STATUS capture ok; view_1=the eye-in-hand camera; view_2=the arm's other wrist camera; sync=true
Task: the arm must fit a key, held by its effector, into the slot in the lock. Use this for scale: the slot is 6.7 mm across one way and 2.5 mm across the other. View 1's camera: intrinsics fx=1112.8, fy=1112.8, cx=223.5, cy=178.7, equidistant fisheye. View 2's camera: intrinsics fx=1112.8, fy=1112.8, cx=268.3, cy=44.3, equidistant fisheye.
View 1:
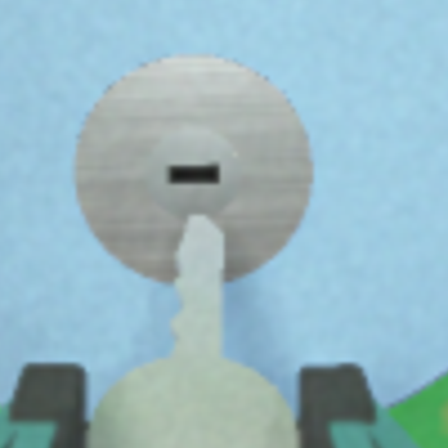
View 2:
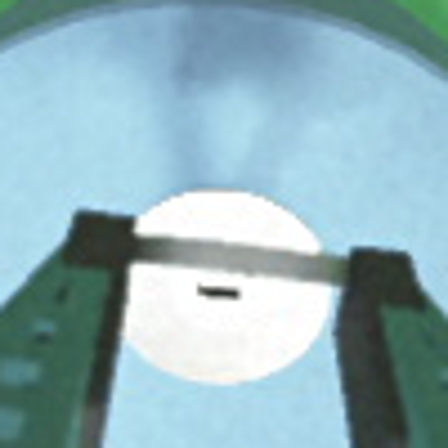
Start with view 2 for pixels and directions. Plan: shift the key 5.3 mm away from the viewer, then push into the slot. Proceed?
Not yet. Tilt the key's tail end 4° to the left and 30° away from the viewer, pivoting on its leading end. Roll it 3° anticlockwise, as seen from its tail end. Then make that move, and push it straight in.
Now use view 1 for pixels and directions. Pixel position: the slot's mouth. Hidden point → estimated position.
[193, 174]
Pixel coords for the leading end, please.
[197, 220]
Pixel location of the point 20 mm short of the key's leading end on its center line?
[194, 346]
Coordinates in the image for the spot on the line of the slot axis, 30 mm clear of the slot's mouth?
[190, 246]
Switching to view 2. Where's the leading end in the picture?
[218, 271]
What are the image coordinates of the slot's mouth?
[218, 292]
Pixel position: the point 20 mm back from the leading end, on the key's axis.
[230, 266]
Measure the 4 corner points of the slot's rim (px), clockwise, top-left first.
[195, 282], [242, 286], [240, 301], [193, 297]
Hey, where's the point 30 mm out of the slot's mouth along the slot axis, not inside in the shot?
[215, 415]
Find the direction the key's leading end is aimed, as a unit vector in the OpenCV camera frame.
[-0.12, 0.23, 0.97]
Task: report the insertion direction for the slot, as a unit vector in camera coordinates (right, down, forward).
[-0.03, -0.29, 0.96]
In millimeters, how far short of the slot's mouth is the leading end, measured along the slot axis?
3.5 mm
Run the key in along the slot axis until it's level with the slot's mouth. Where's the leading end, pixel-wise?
[219, 259]
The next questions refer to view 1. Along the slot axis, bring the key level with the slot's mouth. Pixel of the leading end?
[197, 213]
